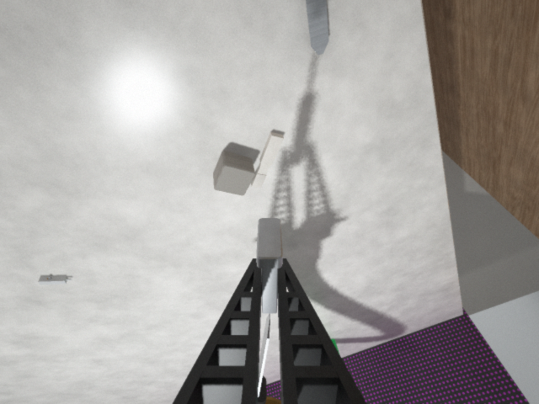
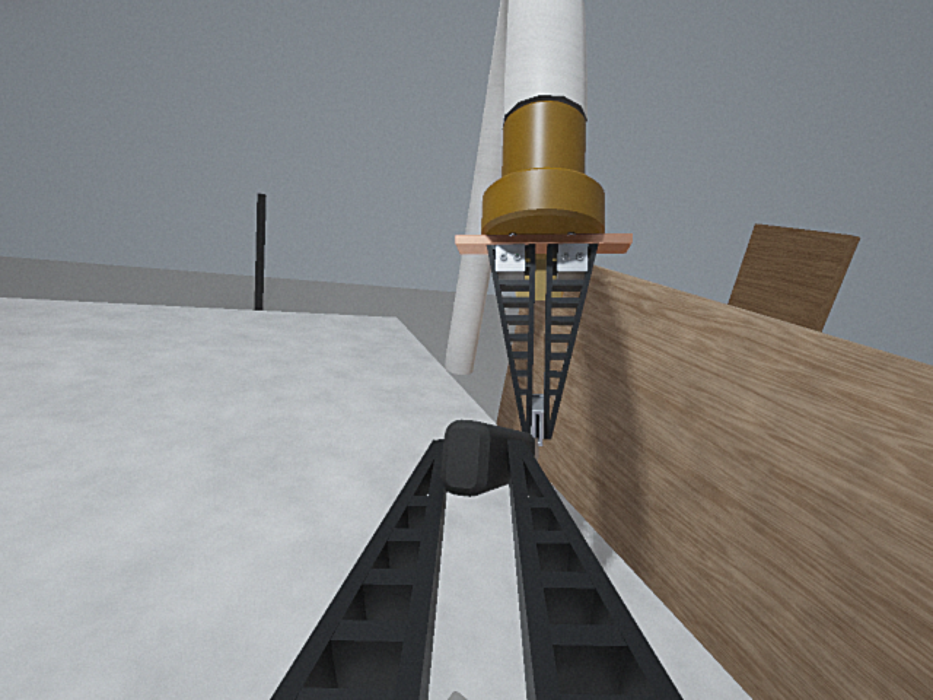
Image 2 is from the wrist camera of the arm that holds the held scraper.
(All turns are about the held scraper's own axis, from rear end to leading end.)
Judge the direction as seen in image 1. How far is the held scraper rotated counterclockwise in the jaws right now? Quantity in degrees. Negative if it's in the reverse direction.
+4

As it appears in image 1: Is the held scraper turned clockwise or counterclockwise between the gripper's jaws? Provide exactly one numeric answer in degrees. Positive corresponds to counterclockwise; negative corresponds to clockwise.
+4

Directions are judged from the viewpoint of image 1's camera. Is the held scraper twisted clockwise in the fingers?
No

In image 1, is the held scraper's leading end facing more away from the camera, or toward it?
Toward

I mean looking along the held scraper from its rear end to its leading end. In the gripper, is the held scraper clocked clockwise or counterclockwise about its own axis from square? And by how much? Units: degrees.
Clockwise, 4°
